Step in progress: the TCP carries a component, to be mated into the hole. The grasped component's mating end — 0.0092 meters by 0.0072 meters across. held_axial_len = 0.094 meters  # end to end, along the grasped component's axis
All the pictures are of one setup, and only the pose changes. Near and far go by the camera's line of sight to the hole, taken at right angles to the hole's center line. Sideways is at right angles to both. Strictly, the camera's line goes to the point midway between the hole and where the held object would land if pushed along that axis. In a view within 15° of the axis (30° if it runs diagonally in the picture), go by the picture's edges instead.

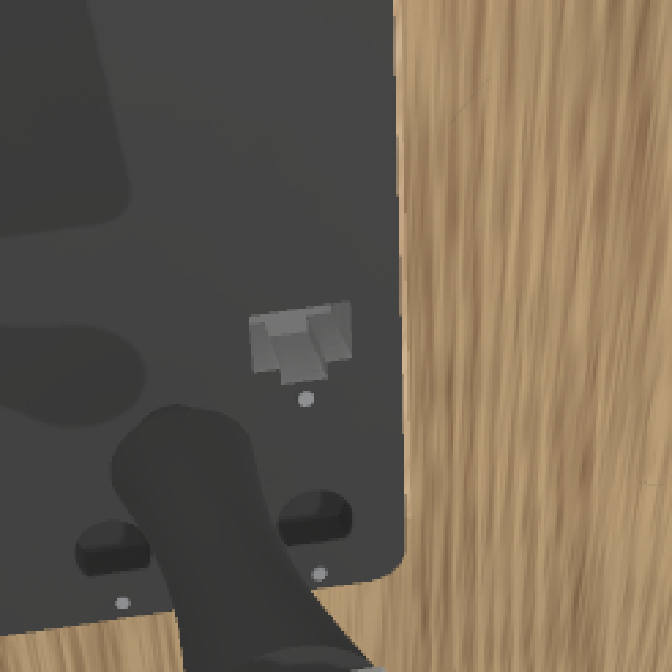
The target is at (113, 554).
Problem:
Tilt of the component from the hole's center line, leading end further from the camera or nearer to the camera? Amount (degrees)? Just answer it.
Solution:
0°
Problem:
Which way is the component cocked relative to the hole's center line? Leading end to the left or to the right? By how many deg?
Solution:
Left, 7°
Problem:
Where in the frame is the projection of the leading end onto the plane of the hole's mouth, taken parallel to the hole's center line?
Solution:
(165, 389)

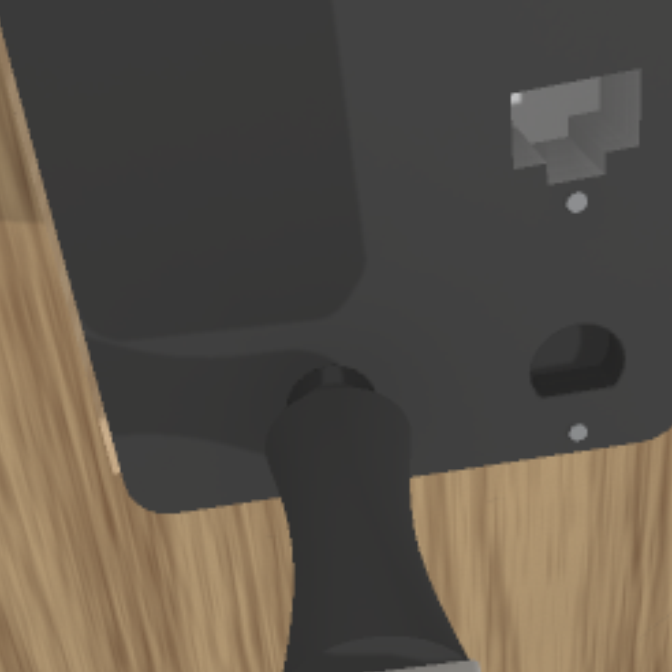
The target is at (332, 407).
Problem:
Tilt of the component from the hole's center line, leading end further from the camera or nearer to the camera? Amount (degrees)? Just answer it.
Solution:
0°
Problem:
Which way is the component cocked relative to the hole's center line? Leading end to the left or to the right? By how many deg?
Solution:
0°
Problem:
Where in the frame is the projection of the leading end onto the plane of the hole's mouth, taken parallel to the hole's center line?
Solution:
(332, 407)

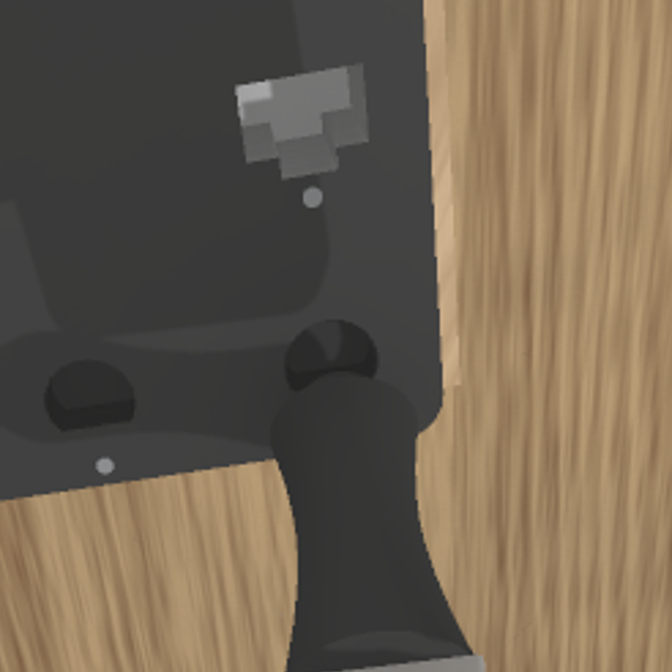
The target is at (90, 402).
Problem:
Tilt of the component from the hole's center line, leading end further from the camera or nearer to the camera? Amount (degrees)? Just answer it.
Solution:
Nearer, 1°
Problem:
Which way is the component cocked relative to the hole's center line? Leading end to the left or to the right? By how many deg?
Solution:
Right, 3°
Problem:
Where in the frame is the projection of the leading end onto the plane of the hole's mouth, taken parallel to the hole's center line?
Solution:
(337, 399)

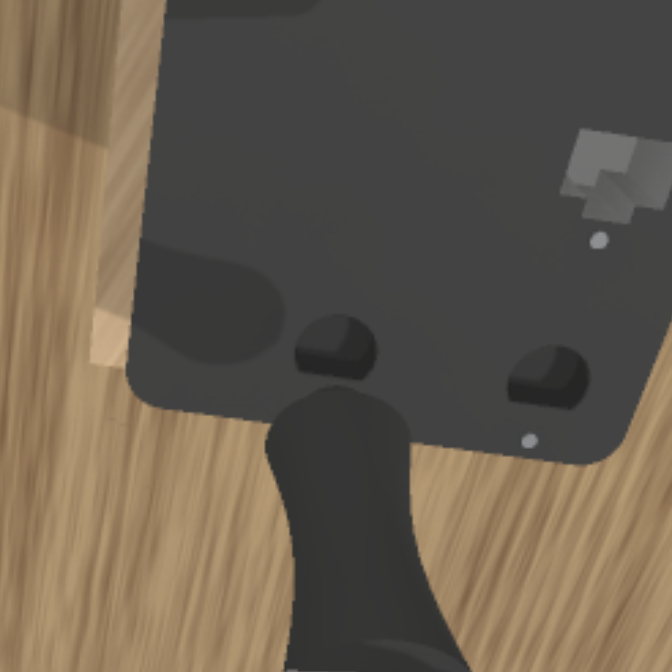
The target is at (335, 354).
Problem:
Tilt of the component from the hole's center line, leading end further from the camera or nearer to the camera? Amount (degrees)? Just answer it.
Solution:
0°
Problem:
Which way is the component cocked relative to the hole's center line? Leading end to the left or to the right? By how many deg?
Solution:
0°
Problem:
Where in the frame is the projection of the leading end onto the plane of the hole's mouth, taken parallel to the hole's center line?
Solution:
(324, 356)

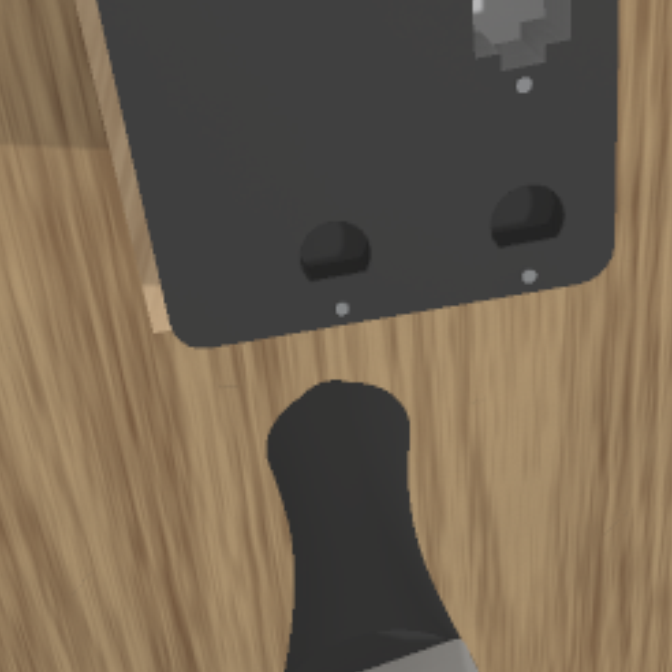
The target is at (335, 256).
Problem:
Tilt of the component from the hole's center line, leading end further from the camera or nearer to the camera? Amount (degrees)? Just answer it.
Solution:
Further, 1°
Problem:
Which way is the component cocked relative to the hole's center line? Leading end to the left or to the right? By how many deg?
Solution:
0°
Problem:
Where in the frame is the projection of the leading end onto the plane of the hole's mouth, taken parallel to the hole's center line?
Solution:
(309, 263)

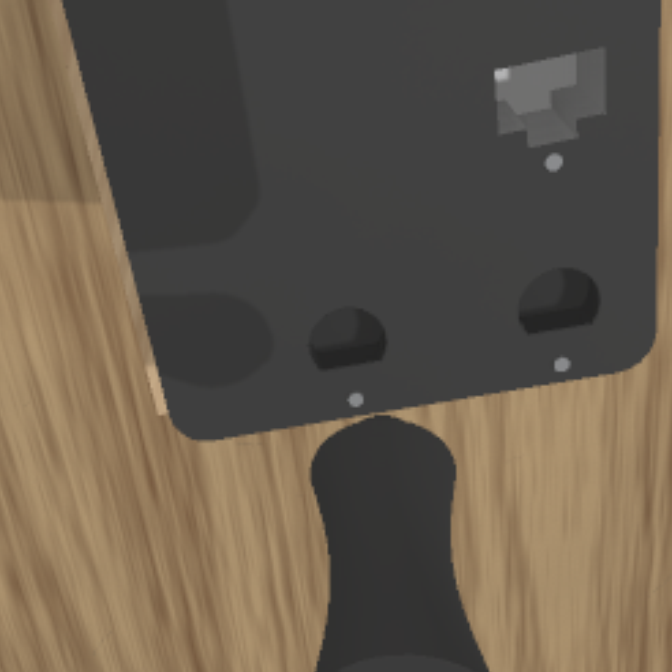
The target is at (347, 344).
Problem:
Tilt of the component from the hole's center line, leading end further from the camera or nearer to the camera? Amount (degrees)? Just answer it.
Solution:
Further, 3°
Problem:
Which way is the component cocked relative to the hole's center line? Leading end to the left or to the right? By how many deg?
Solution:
Right, 2°
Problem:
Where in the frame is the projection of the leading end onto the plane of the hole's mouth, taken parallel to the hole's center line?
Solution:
(364, 352)

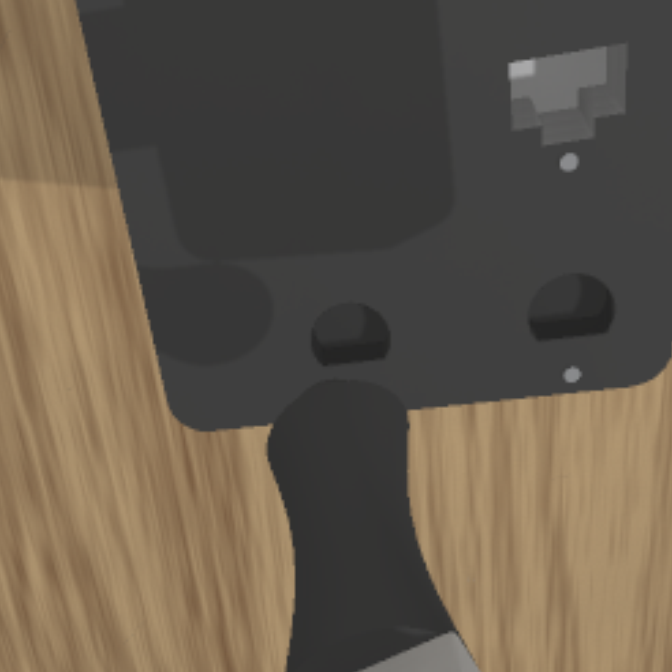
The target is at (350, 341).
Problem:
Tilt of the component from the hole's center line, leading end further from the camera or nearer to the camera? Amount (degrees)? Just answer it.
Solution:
0°
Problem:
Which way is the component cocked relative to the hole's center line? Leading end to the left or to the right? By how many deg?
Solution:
Left, 7°
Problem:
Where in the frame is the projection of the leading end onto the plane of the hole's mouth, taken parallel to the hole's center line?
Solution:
(342, 332)

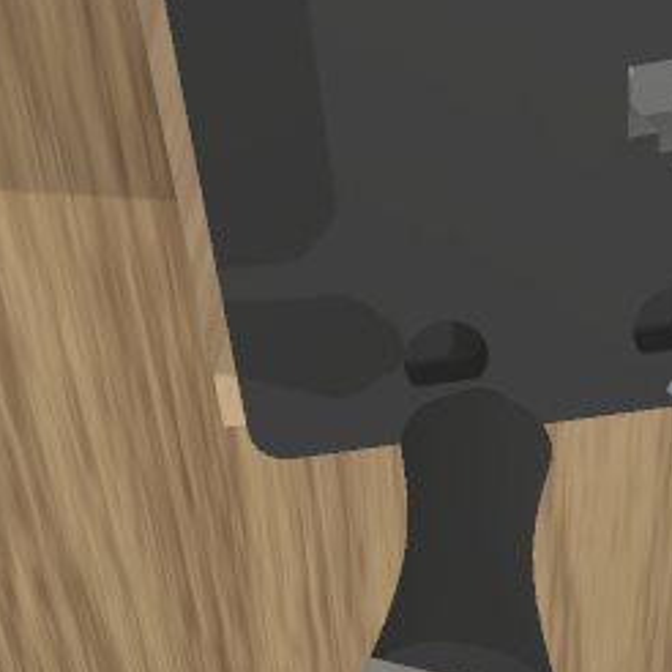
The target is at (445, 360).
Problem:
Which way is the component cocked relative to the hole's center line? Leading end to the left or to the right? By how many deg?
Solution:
Right, 9°
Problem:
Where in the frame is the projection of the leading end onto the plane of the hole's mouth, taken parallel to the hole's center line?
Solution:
(457, 357)
